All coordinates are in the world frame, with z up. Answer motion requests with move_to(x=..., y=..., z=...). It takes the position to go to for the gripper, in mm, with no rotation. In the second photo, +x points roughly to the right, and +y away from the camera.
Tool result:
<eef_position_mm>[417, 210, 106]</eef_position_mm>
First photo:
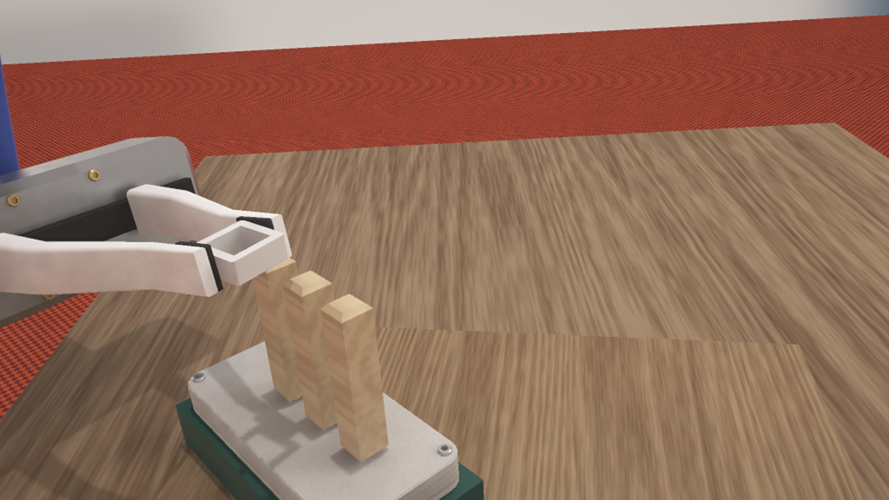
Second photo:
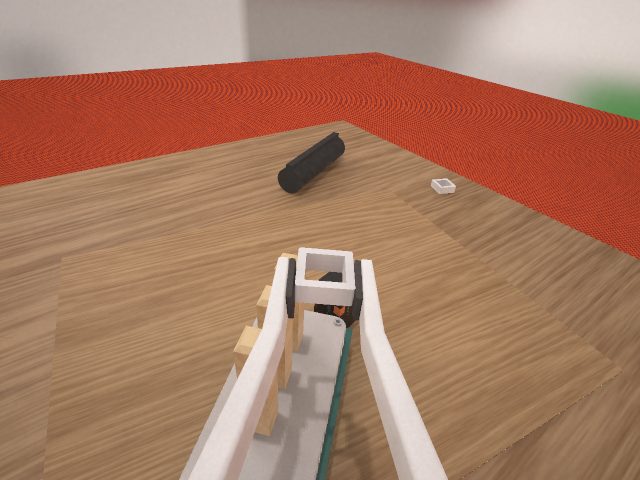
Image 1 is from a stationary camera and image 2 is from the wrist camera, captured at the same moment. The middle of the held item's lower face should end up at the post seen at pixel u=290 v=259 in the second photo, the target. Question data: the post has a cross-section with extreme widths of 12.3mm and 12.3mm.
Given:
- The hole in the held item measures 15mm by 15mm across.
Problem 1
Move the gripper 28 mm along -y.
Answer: move_to(x=417, y=182, z=106)
